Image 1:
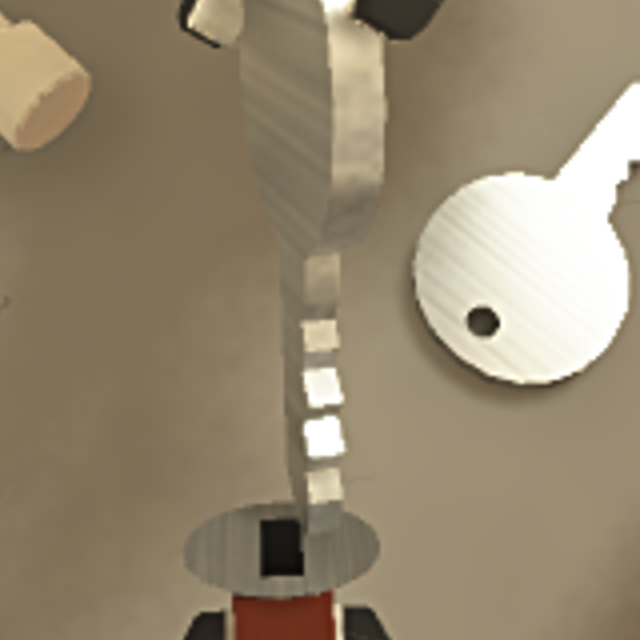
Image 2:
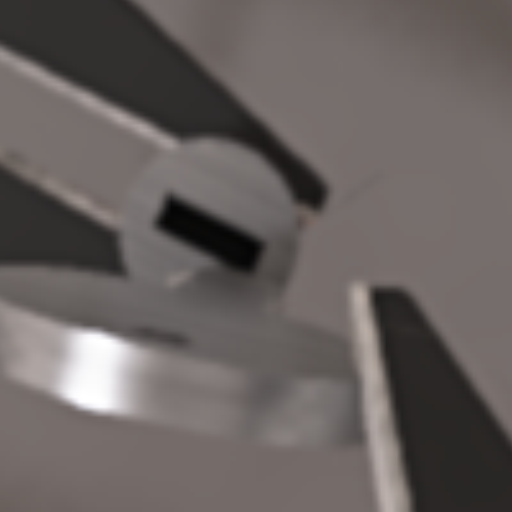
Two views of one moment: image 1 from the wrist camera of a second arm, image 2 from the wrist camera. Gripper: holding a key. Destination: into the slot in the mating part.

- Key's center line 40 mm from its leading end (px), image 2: (161, 366)
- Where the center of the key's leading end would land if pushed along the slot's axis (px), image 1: (318, 527)
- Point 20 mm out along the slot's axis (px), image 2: (183, 263)
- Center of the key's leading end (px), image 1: (318, 525)
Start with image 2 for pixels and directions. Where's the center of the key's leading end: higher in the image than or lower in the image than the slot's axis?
Lower
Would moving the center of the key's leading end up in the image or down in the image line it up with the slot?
Up
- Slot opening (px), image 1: (281, 547)
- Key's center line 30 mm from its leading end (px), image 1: (305, 117)
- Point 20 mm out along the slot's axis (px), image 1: (272, 269)
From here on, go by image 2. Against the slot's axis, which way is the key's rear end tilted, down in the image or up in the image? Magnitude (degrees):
0°
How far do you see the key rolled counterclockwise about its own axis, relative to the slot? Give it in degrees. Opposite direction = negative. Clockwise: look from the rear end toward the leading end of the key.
14
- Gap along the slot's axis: 0 mm
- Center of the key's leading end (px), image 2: (227, 286)
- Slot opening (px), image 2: (209, 234)
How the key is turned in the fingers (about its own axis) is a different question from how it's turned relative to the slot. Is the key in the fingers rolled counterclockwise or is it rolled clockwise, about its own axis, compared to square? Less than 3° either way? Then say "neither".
Clockwise
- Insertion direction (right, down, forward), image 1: [0.03, 1.00, 0.07]
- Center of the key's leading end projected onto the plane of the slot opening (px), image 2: (227, 285)
